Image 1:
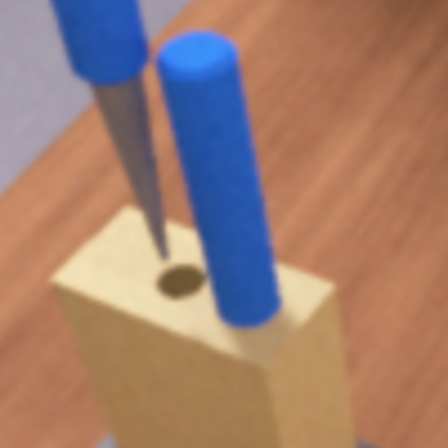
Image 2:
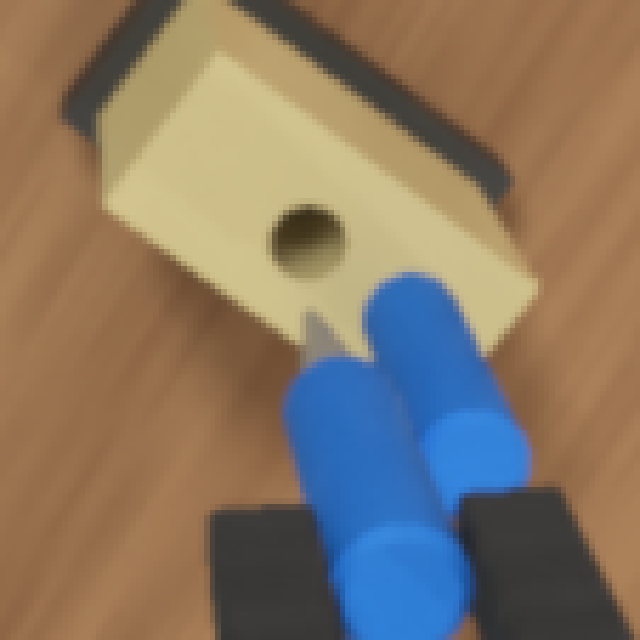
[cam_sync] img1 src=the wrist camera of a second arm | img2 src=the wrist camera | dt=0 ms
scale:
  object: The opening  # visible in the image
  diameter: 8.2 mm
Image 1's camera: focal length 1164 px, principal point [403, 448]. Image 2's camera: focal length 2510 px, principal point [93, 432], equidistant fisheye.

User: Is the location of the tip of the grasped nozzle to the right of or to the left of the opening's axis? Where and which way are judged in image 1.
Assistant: Left
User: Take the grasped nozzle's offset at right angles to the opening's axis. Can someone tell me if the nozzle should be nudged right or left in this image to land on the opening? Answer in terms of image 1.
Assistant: It should be nudged right.
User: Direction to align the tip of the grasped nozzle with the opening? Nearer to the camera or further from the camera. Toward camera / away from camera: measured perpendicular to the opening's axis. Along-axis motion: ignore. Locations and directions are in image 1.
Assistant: Further
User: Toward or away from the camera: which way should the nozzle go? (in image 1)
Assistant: Away from the camera
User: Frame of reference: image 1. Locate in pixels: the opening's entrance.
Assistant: [180, 281]
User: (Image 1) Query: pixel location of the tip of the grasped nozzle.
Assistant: [165, 259]
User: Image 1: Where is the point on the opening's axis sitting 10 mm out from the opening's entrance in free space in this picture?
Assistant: [167, 234]
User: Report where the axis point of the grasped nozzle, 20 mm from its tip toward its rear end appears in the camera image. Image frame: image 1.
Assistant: [135, 148]
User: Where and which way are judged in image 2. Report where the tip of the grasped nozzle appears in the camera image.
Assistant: [310, 314]
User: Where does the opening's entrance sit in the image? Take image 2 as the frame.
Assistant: [308, 242]
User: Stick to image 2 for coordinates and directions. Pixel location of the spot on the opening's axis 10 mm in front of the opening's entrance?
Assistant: [316, 269]
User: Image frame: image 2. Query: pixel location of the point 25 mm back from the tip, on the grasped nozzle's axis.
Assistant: [333, 384]
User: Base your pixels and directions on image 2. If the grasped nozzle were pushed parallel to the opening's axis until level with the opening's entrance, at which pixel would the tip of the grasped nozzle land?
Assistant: [303, 288]
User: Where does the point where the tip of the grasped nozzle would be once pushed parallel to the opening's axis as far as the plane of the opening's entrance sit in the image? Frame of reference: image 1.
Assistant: [177, 303]
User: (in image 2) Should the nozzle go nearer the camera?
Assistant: Yes
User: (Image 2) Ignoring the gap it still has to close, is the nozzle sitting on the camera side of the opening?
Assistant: No
